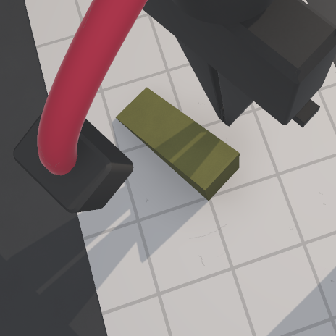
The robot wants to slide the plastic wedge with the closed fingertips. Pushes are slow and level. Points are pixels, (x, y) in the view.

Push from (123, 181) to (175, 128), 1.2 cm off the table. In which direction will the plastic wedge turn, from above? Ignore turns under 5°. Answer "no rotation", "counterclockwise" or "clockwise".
clockwise
